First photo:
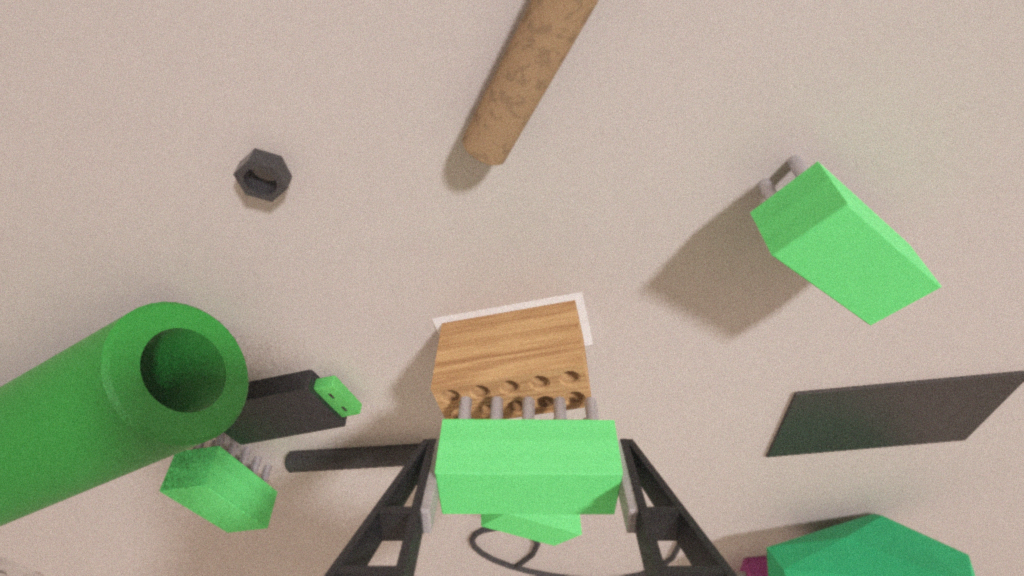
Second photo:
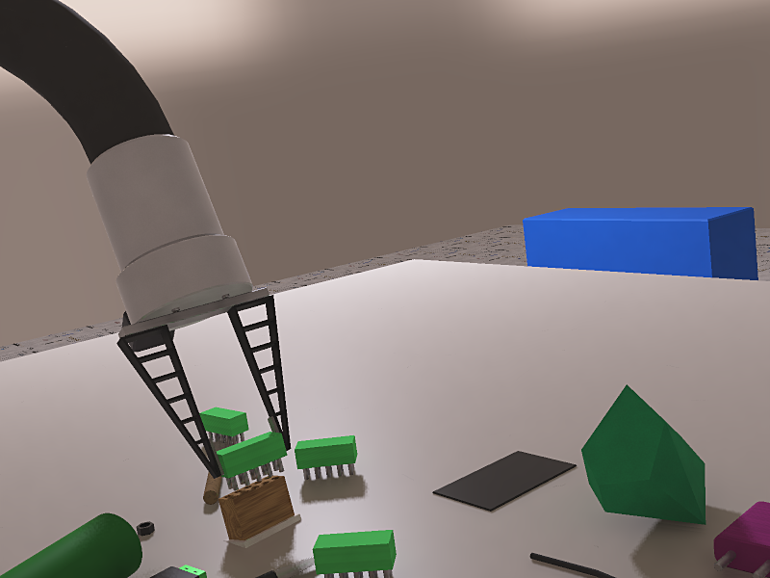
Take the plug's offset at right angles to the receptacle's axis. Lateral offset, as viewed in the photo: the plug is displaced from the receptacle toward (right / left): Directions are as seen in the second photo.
Right
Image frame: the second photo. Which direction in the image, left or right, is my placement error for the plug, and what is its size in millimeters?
Right, 4.2 mm
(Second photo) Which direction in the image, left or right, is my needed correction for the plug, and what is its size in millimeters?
Left, 4.2 mm
